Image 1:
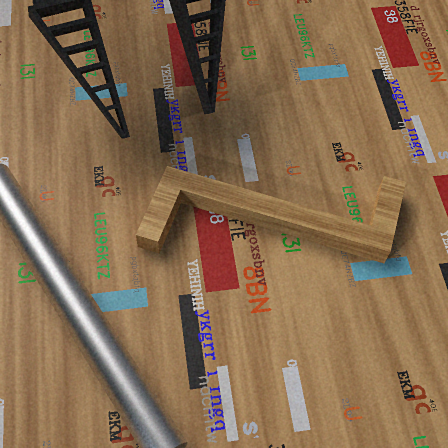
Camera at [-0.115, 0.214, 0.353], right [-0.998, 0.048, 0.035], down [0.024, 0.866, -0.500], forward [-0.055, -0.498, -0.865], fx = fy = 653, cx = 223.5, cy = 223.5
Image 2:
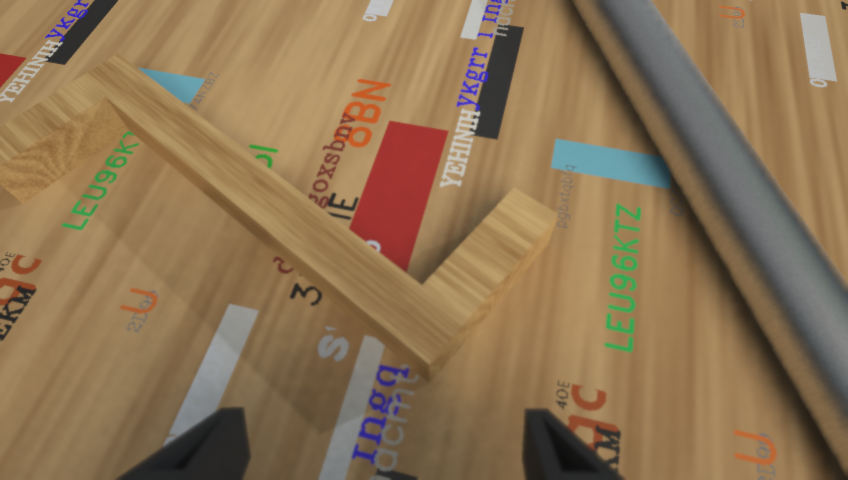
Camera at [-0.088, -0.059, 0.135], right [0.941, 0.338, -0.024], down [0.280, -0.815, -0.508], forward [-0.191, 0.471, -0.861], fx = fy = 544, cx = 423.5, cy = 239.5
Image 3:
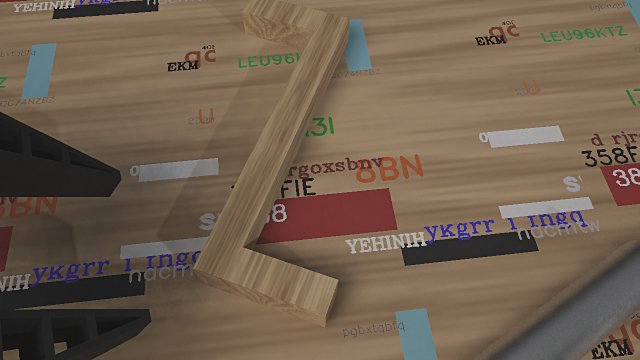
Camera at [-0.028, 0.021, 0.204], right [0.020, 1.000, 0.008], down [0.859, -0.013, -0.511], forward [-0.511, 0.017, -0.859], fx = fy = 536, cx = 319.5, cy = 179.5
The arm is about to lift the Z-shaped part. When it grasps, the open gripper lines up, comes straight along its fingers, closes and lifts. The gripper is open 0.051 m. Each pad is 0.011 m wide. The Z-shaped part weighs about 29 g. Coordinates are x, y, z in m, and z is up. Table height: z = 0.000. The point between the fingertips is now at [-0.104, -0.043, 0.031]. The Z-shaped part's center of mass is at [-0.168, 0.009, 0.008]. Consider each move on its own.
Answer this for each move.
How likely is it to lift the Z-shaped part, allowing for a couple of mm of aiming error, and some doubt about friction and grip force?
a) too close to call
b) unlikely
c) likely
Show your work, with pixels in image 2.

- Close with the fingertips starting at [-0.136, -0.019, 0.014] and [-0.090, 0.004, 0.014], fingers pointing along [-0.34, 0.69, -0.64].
Open fingertips: [306, 305] and [514, 281]
Their height above the table: 0.014 m
Way in: clear.
The fingers overlap it by 0.008 m from their tips.
They meet a corner or a slope.
That's too steep for friction to hold.
Answer: b

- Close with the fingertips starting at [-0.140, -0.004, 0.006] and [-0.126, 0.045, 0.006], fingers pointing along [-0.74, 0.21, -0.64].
Open fingertips: [322, 263] and [431, 143]
Their height above the table: 0.006 m
Way in: a finger hits the Z-shaped part at [365, 292].
Answer: b
